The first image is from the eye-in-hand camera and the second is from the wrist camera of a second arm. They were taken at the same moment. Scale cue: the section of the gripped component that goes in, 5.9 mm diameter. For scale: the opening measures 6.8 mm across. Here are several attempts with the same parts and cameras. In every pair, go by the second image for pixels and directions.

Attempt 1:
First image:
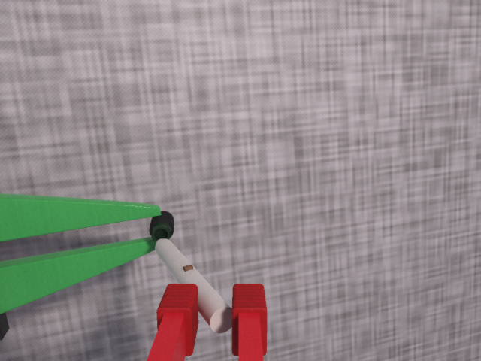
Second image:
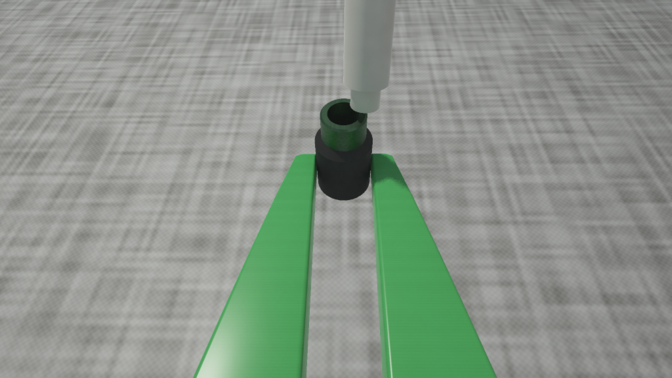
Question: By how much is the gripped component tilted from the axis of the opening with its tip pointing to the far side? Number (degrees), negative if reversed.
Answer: -17

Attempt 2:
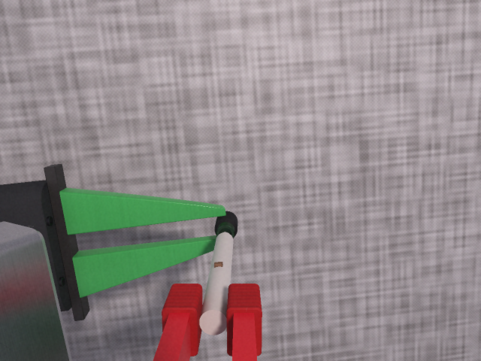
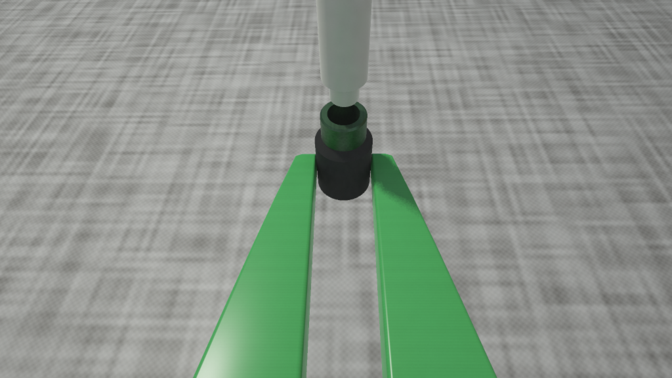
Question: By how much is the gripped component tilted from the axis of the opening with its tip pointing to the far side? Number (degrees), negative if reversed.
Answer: 0

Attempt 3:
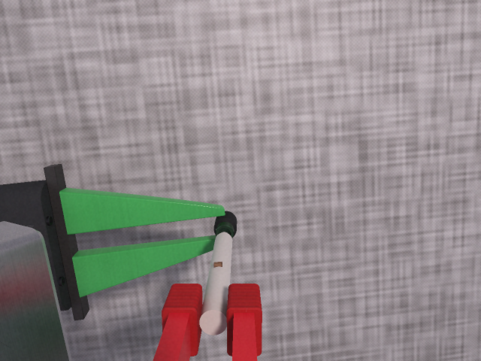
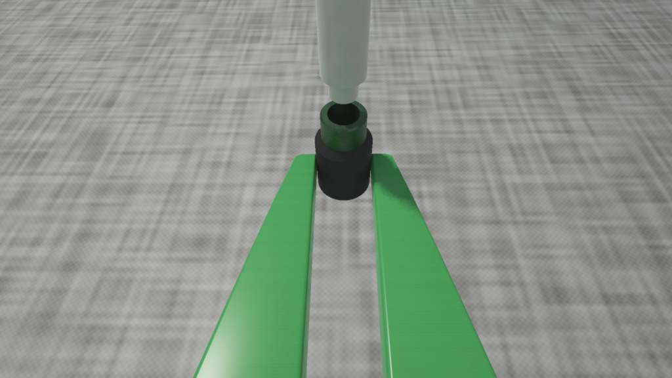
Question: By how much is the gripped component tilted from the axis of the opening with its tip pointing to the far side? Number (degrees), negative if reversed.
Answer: 0

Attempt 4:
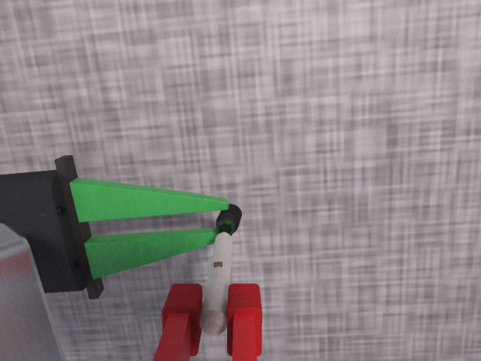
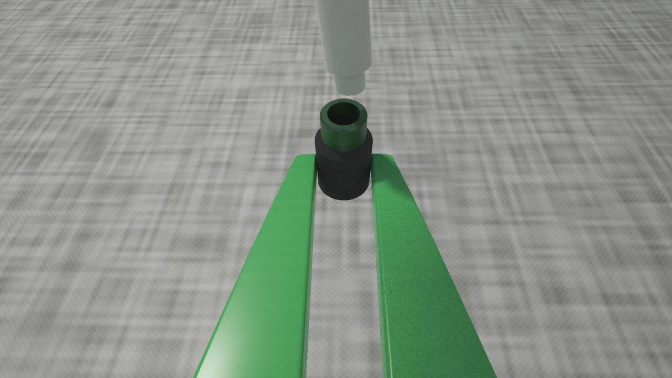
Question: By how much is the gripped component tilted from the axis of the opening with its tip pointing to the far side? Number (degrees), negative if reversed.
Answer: -8

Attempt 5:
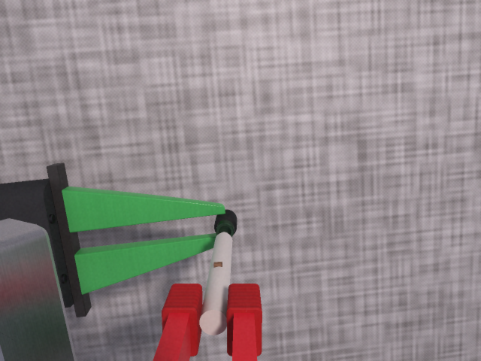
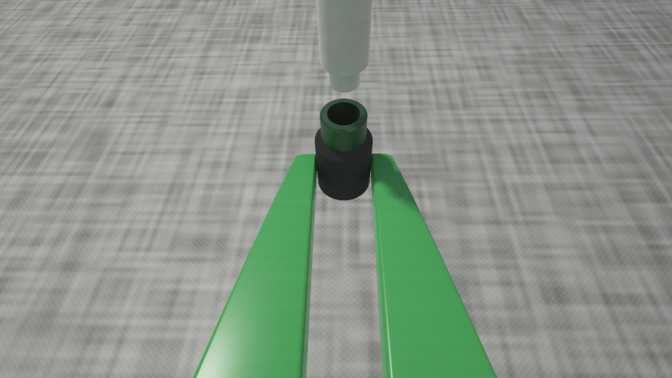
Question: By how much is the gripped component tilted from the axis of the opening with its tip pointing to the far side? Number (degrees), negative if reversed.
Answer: 0
